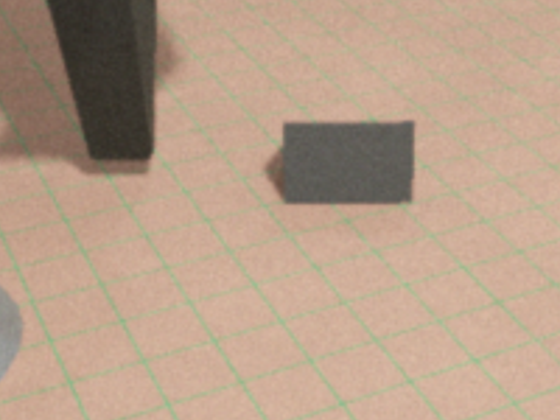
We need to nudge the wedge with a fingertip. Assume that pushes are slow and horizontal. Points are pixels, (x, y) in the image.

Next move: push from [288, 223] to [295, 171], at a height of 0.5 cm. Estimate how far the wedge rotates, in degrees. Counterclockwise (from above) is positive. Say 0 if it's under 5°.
-32

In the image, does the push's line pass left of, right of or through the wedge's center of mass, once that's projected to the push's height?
Left of it

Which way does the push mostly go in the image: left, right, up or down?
up
